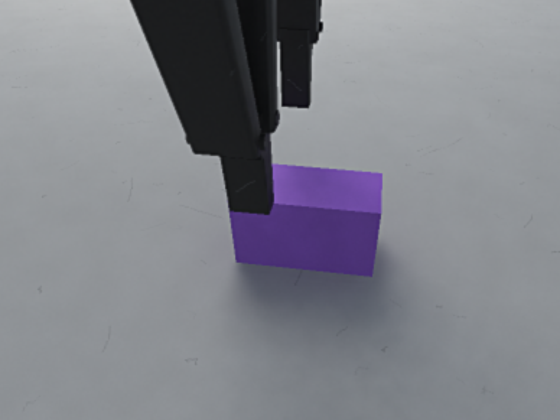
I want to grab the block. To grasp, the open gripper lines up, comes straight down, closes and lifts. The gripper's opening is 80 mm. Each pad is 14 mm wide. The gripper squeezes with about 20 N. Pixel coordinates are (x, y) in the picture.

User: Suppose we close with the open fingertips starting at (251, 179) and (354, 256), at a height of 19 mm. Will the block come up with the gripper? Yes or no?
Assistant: Yes
